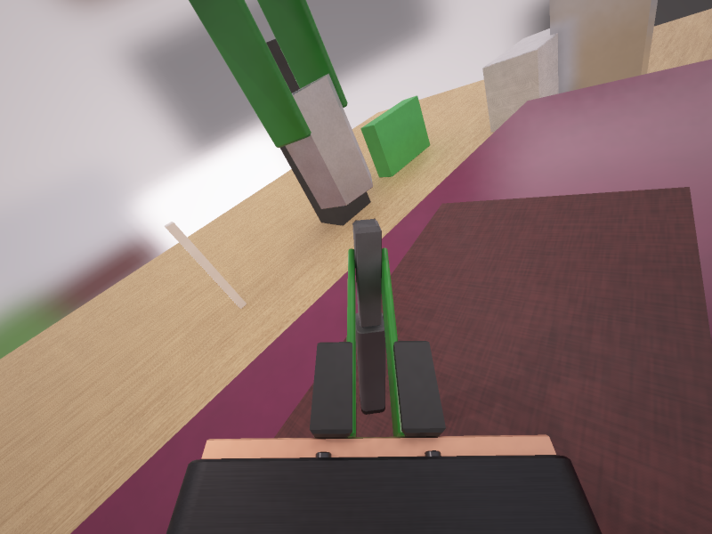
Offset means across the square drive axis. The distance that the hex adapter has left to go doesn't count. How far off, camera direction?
12.6 mm too far from the camera.
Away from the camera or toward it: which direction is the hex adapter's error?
Away from the camera.
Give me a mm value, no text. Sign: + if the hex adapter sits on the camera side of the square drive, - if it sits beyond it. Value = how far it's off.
-12.6
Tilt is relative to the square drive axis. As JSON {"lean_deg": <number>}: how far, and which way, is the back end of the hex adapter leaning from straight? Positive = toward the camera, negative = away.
{"lean_deg": 5}
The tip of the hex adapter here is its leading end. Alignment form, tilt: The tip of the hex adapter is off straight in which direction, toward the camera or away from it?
The tip is off straight by 5° away from the camera.
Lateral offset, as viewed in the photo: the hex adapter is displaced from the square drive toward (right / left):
Left
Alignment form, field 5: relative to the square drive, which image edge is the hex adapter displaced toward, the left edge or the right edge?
Left edge
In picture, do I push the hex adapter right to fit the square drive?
Yes
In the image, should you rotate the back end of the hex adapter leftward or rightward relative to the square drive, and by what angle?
Rightward, 21°
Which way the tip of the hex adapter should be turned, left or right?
It should be turned to the left.
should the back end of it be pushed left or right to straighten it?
right
